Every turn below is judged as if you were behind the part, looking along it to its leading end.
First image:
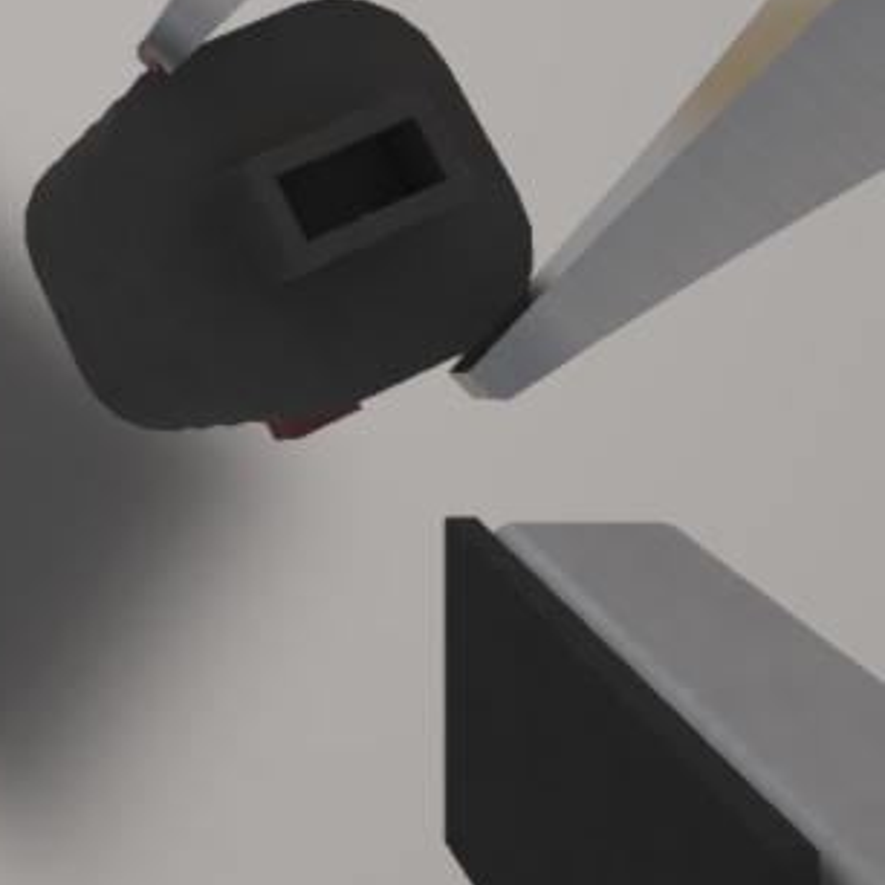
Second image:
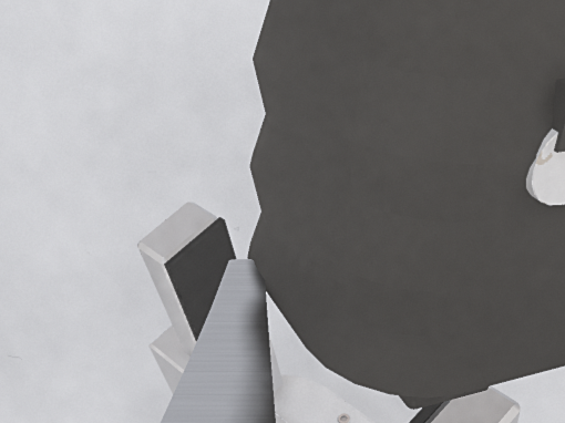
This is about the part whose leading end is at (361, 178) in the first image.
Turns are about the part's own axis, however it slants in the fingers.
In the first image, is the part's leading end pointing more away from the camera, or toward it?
Toward
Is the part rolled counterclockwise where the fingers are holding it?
Yes
